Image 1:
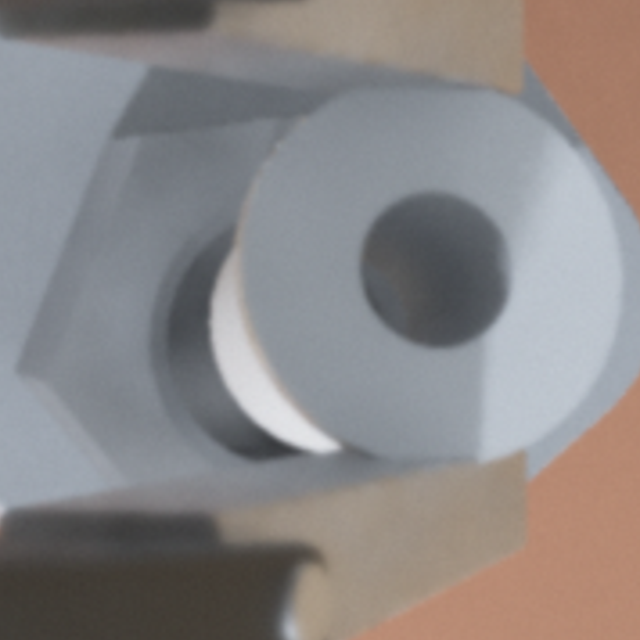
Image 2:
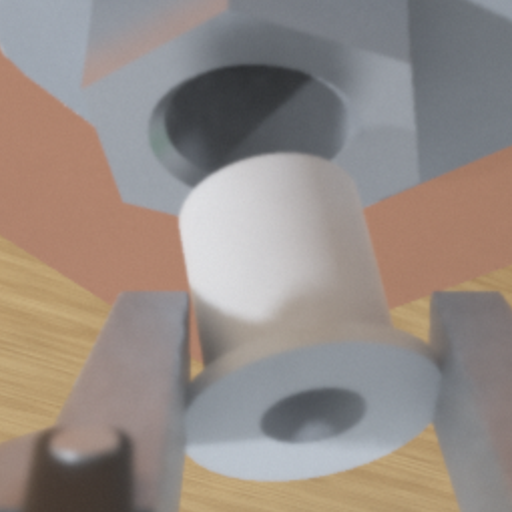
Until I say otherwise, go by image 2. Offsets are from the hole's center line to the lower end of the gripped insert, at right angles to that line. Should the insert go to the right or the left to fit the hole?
It should go to the left.
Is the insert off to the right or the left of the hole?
It's off to the right.
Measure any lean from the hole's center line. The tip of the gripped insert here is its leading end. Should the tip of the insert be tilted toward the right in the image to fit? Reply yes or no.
yes
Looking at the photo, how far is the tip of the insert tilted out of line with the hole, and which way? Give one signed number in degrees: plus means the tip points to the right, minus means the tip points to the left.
-11°
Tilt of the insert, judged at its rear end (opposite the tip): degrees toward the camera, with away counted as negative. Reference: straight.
2°
